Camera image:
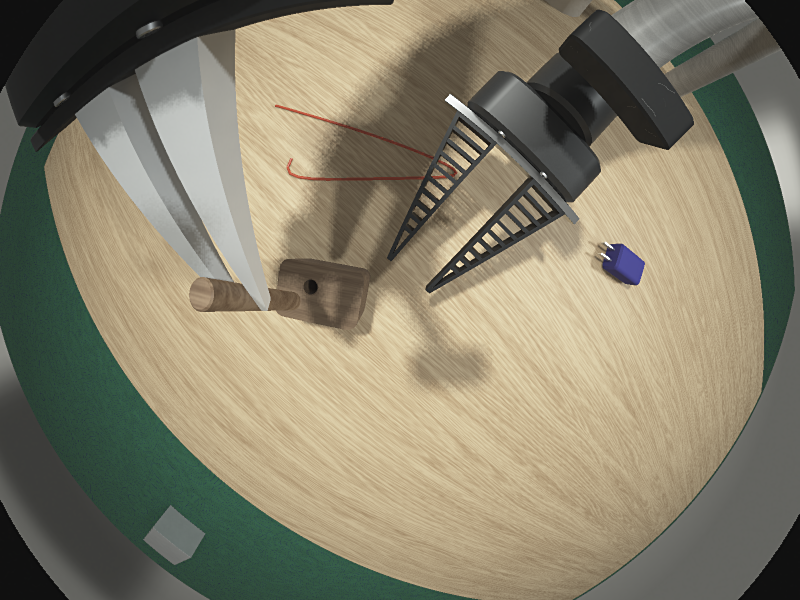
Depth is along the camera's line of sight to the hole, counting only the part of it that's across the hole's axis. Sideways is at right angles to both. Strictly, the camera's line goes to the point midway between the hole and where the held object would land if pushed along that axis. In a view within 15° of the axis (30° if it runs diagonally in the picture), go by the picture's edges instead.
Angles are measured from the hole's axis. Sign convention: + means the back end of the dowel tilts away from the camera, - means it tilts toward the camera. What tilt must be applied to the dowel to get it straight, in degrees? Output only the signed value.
+4
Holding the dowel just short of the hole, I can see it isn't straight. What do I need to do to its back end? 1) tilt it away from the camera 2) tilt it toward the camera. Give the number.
1
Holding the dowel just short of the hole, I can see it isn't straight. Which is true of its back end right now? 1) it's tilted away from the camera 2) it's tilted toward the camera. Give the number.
2
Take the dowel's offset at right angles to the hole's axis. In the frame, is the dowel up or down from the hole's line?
It's down from the line in the frame.
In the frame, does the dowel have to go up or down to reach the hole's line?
It has to go up in the frame.
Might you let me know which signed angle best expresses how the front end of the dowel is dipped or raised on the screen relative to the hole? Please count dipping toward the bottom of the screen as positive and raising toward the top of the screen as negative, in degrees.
+9°
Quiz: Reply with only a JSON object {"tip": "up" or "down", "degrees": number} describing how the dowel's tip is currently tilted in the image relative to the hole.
{"tip": "down", "degrees": 9}
